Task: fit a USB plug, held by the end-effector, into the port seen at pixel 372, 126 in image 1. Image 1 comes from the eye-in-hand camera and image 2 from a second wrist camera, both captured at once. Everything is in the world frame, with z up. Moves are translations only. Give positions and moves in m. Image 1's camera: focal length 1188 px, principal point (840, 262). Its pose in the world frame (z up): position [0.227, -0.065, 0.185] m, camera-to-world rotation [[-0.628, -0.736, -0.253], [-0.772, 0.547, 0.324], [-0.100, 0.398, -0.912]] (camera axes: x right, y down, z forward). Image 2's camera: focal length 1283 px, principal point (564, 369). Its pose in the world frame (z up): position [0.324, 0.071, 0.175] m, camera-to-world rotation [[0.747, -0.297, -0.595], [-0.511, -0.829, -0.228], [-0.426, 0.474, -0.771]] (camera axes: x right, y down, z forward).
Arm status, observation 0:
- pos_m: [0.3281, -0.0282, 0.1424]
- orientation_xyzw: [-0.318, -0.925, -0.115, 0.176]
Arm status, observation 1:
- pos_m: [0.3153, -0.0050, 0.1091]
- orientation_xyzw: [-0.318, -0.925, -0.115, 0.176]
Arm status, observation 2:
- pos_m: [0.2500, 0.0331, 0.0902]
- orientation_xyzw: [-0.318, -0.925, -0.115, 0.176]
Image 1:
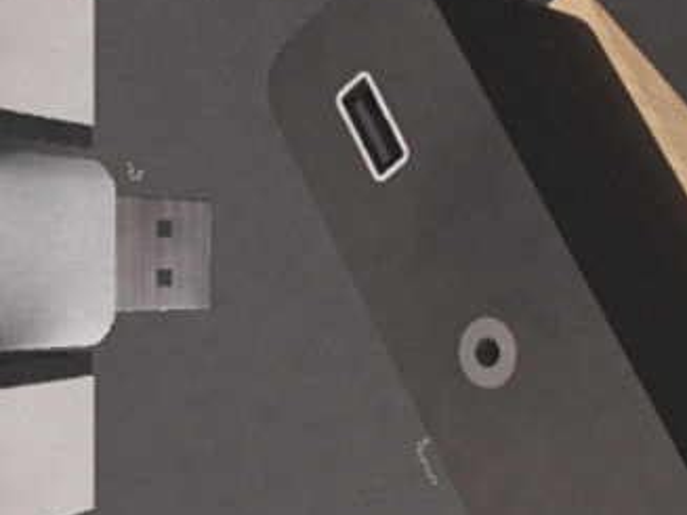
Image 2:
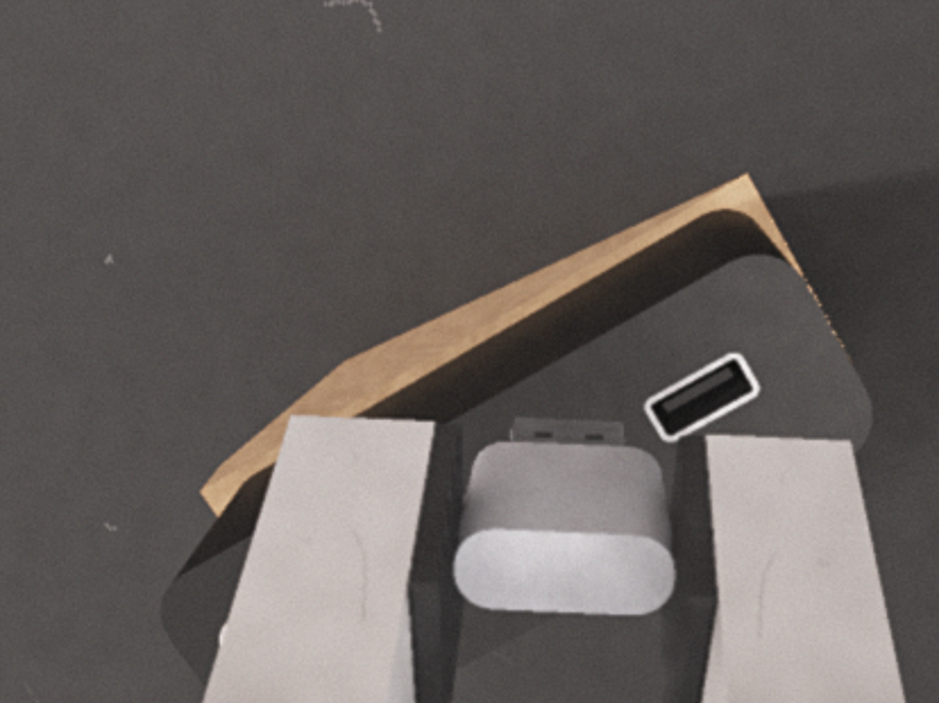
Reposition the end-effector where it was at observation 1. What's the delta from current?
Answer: [0.0653, -0.0381, 0.0189]
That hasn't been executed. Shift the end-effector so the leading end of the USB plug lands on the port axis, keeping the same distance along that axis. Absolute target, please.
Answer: [0.2615, 0.0223, 0.0838]
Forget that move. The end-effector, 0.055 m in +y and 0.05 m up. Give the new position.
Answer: [0.2500, 0.0881, 0.1402]
